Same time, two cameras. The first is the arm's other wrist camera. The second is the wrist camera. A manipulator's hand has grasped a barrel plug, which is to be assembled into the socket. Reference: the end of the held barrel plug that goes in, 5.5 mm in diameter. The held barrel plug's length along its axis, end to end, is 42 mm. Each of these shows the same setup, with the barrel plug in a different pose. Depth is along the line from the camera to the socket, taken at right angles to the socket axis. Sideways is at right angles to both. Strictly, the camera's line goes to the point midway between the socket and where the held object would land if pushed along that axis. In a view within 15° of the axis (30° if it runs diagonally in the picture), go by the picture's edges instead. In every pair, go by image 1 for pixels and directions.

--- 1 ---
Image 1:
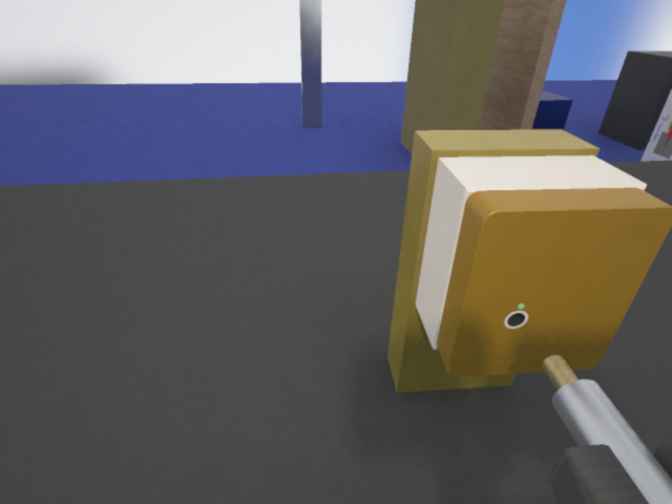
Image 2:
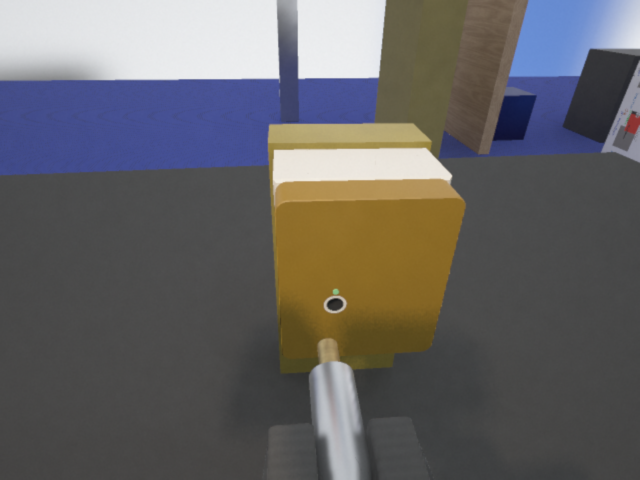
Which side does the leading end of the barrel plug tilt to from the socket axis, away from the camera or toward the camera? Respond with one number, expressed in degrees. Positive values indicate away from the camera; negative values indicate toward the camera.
0
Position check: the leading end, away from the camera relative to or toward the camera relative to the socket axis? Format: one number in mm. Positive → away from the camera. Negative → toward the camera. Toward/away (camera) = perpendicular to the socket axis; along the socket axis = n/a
-11.3
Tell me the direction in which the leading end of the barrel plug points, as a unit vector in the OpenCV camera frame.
[-0.08, -0.53, 0.84]

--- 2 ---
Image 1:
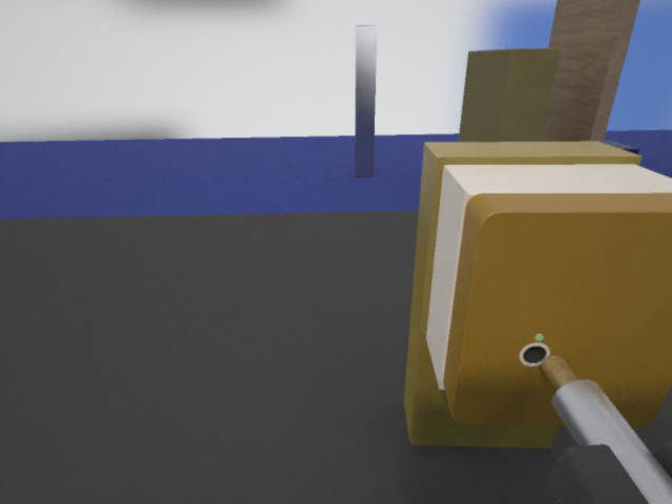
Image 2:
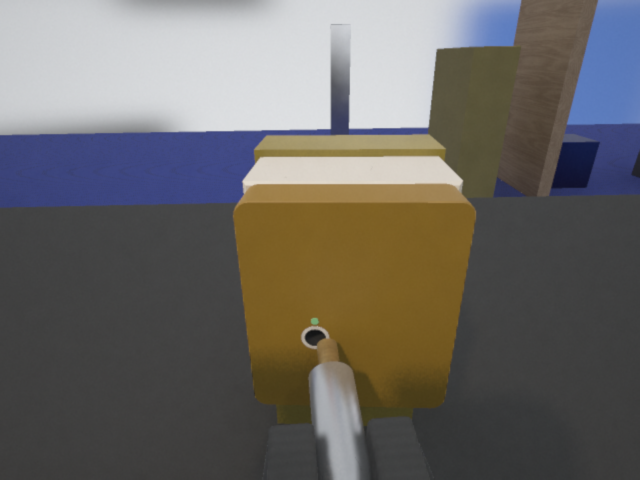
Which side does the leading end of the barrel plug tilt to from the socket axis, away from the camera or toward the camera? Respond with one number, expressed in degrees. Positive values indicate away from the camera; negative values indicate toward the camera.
-10
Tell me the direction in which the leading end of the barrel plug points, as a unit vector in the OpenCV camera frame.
[-0.09, -0.53, 0.84]

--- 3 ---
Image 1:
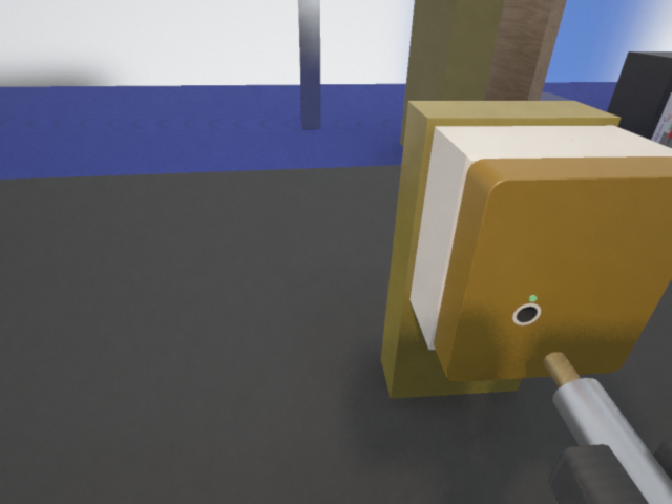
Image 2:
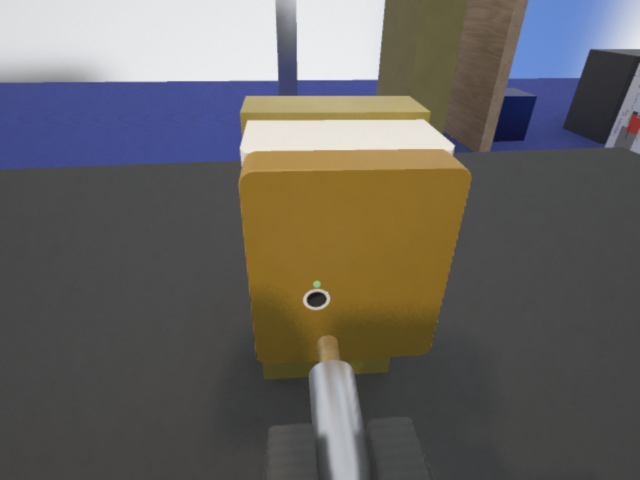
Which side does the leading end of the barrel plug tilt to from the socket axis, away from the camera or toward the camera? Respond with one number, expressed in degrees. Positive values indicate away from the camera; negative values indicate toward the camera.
-2
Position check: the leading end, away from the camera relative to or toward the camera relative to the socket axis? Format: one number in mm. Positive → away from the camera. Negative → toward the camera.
4.4
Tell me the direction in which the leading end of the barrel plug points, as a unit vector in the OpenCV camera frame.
[-0.08, -0.57, 0.82]

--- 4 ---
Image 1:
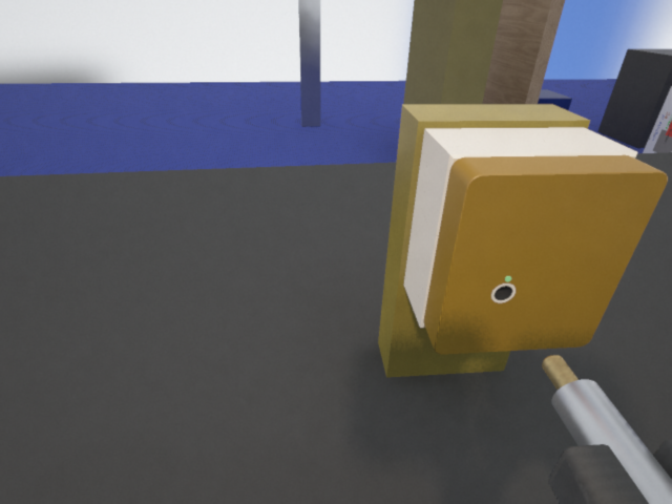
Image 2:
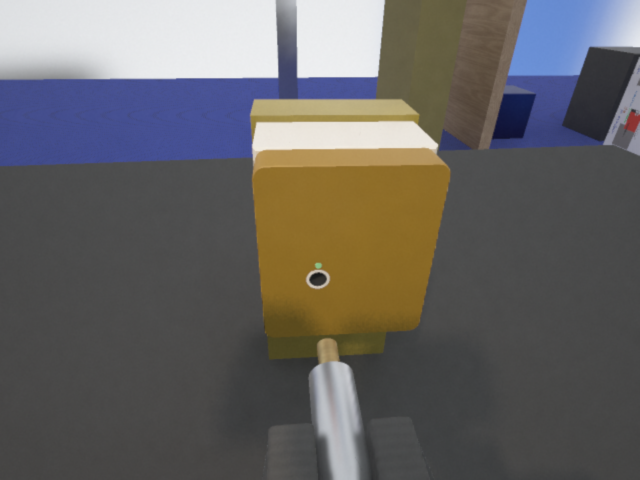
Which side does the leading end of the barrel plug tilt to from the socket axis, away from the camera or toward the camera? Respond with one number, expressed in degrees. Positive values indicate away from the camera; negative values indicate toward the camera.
0
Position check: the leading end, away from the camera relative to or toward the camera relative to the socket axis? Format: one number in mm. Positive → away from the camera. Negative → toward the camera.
0.0
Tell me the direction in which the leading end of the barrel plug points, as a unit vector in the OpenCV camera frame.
[-0.09, -0.53, 0.84]

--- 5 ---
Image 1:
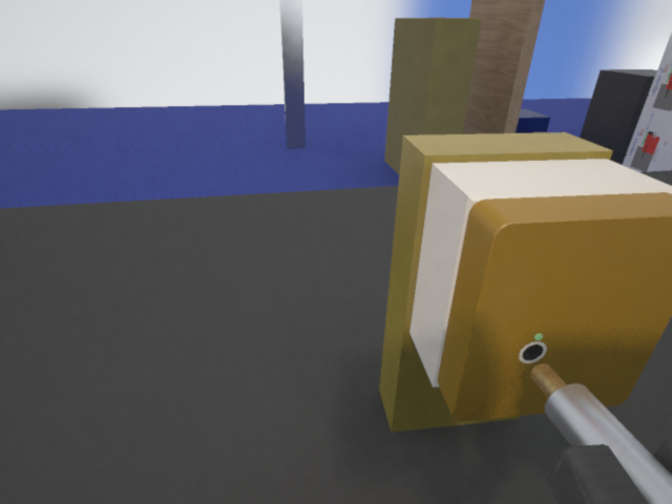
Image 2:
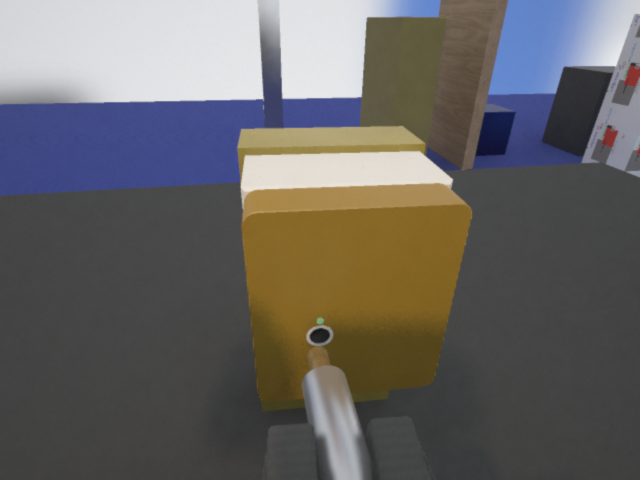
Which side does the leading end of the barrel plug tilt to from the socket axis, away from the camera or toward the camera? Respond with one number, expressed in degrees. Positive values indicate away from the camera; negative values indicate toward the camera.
1
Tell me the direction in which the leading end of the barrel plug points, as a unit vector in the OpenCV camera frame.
[-0.17, -0.44, 0.88]
